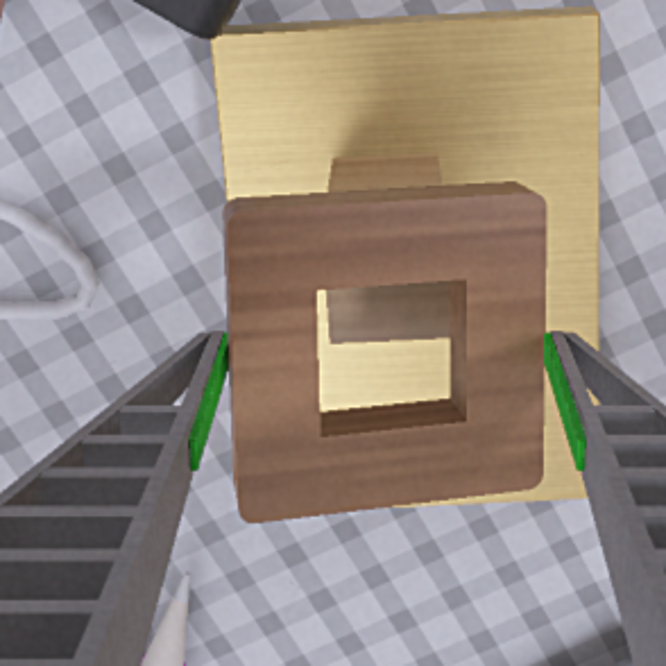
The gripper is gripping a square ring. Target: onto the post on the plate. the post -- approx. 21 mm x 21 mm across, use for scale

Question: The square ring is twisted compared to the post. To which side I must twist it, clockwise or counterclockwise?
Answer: Counterclockwise
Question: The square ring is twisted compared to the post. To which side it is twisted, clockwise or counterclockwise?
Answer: Clockwise
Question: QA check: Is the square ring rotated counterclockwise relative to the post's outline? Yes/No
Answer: No
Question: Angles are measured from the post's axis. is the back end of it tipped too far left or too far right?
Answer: right
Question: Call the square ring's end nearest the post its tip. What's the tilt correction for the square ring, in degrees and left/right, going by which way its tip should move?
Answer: 13° right
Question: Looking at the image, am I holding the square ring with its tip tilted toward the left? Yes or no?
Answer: Yes
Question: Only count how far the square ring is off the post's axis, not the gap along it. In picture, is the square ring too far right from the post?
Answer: No
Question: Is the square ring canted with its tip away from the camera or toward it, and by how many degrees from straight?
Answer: Tip away from the camera, 7°
